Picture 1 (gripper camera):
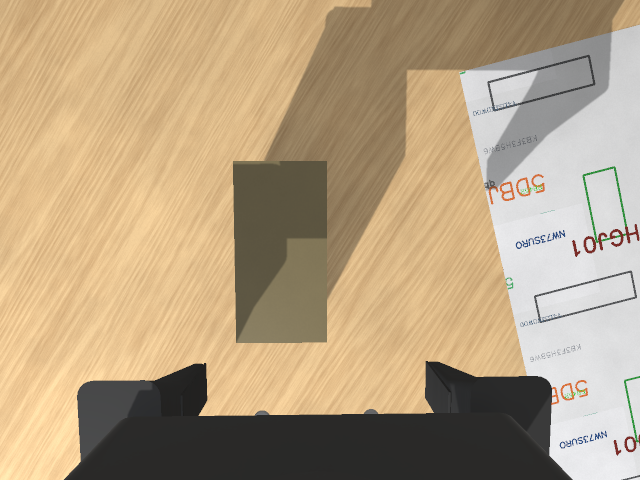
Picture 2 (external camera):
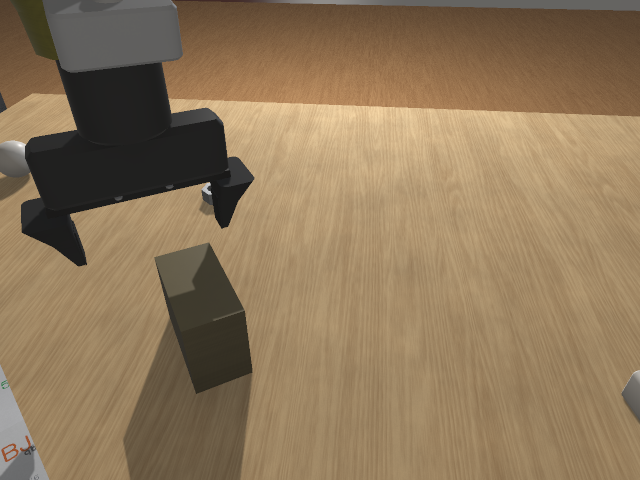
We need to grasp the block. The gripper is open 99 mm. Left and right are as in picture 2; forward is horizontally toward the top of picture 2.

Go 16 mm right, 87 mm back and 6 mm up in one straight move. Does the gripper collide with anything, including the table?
No.
